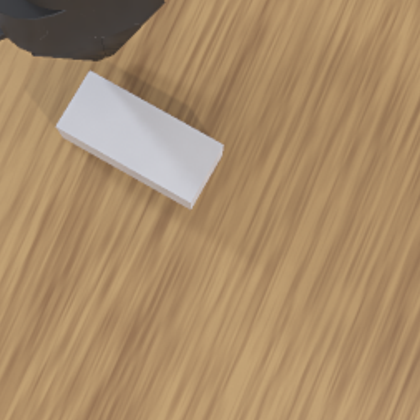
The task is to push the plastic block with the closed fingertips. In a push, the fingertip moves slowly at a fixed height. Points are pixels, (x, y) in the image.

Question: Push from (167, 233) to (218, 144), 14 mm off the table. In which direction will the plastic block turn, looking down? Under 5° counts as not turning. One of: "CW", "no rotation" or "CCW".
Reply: CCW
